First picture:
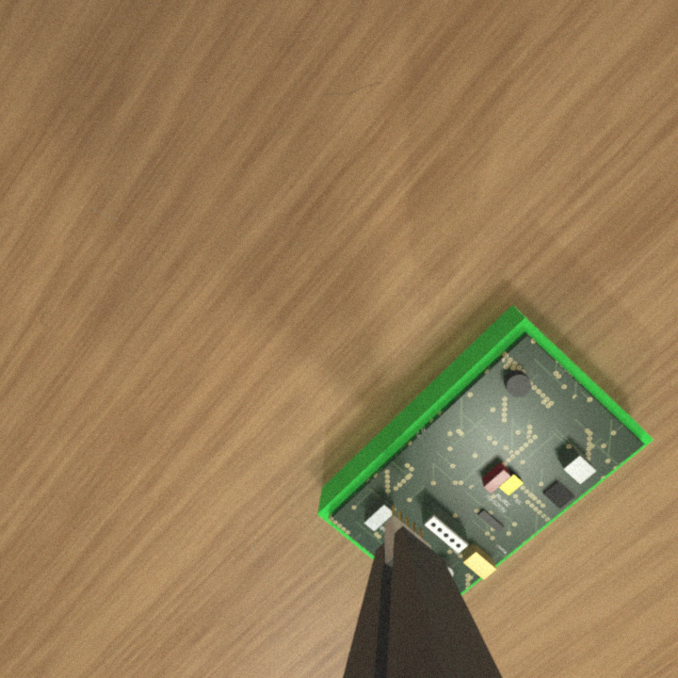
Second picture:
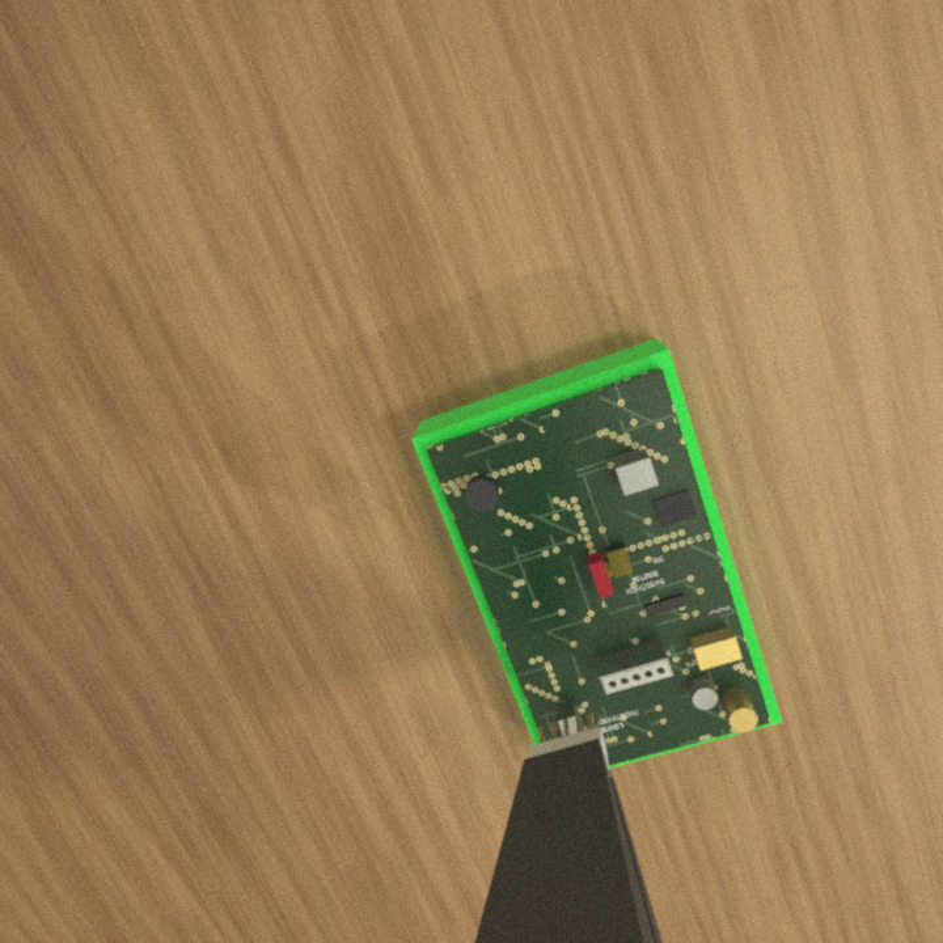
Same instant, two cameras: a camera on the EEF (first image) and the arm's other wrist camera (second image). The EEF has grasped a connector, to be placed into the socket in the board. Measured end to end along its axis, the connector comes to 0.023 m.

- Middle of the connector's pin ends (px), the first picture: [406, 518]
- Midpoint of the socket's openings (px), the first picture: [446, 535]
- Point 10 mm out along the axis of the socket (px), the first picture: [450, 557]
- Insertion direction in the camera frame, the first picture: [0.06, -0.29, 0.95]
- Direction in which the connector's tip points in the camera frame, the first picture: [0.06, -0.29, 0.95]
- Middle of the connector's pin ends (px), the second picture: [565, 720]
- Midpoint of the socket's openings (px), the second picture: [636, 677]
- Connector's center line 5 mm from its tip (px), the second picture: [567, 735]
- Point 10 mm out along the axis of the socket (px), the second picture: [643, 705]
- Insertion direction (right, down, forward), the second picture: [0.06, -0.29, 0.95]
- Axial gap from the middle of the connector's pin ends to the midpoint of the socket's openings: 6.9 mm
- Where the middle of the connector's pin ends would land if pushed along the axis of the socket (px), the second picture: [564, 701]
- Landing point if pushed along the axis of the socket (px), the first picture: [405, 504]

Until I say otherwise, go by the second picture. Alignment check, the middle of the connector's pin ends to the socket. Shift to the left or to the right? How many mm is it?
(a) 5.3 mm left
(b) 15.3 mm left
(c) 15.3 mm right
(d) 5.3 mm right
c

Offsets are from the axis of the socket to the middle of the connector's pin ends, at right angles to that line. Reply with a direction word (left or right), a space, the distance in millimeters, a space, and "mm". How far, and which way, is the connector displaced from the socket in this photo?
left 15.3 mm

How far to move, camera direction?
3.3 mm toward the camera.

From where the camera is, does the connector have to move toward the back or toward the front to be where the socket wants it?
front

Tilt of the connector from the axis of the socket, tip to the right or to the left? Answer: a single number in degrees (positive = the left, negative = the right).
0

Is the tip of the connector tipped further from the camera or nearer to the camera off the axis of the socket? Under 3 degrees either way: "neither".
neither

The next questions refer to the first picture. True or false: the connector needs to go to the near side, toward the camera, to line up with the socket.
False

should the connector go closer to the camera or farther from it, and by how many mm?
farther from the camera, 11.7 mm
